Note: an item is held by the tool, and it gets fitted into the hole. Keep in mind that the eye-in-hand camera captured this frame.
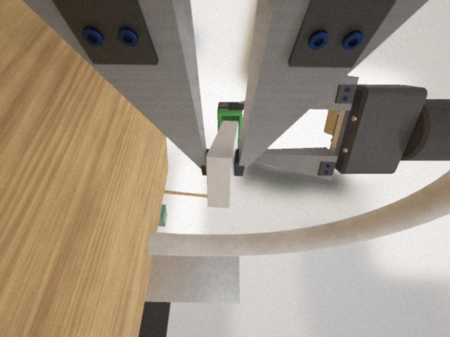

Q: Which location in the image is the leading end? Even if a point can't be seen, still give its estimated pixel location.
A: (230, 139)
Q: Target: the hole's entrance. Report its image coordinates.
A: (229, 134)
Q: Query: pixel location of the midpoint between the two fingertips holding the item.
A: (222, 169)
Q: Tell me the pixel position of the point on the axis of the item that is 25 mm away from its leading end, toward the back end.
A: (227, 148)
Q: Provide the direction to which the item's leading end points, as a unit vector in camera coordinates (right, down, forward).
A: [0.10, -0.43, 0.90]
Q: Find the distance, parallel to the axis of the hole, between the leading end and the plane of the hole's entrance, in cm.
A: Can't tell exactly at this size: about 0 to 2 cm. A closer look would settle it.
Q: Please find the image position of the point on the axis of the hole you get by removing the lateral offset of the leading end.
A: (230, 138)
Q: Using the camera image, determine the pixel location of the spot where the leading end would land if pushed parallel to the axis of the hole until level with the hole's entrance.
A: (229, 135)
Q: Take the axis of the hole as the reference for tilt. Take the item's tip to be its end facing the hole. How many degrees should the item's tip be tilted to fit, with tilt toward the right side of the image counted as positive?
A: -6.0°
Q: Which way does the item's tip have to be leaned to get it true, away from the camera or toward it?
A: Toward
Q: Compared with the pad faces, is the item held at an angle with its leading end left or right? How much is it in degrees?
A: right, 6.2°
